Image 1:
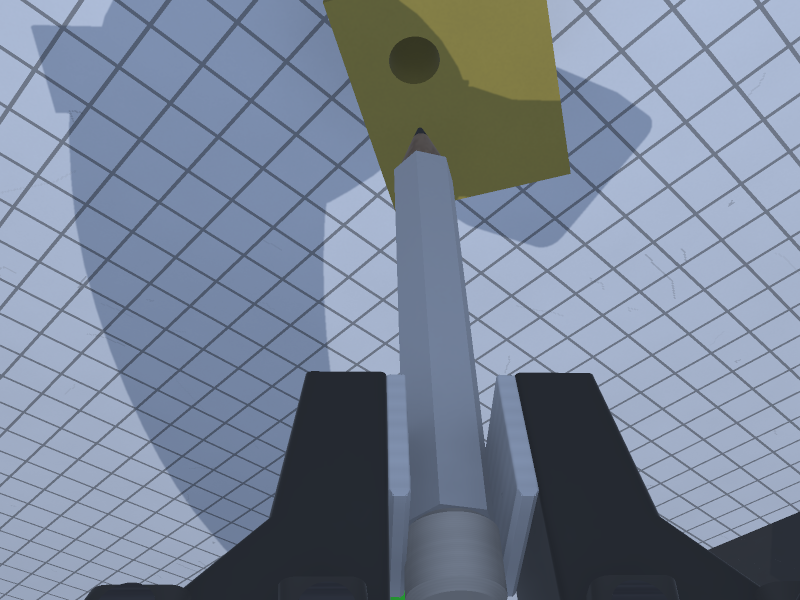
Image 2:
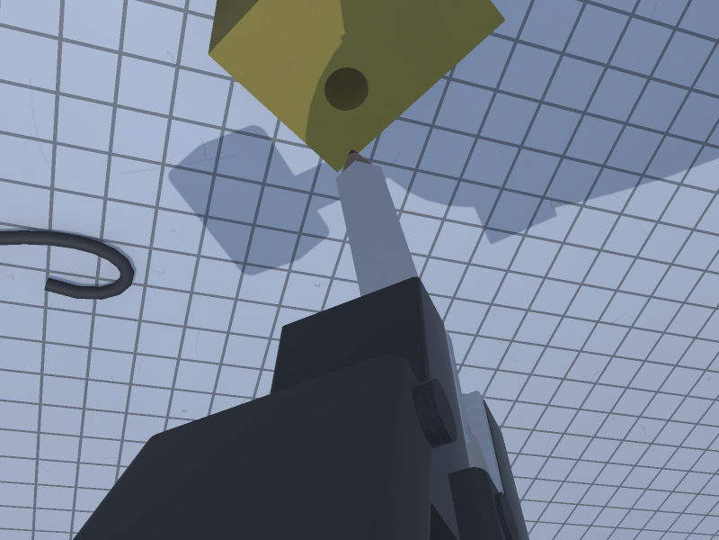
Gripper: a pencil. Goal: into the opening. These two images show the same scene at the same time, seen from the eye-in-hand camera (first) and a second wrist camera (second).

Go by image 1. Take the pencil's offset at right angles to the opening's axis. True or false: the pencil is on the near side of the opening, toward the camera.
True
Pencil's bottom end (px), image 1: (420, 130)
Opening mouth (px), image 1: (414, 60)
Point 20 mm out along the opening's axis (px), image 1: (418, 108)
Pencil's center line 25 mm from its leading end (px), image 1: (426, 214)
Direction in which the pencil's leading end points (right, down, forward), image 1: [-0.02, -0.70, 0.72]
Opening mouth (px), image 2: (346, 89)
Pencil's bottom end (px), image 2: (352, 151)
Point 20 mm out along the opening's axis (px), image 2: (356, 121)
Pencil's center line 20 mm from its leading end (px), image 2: (365, 198)
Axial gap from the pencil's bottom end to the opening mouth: 32.5 mm
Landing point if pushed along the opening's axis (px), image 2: (336, 95)
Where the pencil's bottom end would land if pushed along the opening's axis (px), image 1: (413, 48)
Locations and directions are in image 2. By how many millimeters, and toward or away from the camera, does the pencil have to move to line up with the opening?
0.8 mm toward the camera.
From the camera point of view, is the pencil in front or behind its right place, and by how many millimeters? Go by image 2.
Behind, 0.8 mm
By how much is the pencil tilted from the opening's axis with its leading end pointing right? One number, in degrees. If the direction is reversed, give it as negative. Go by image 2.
0
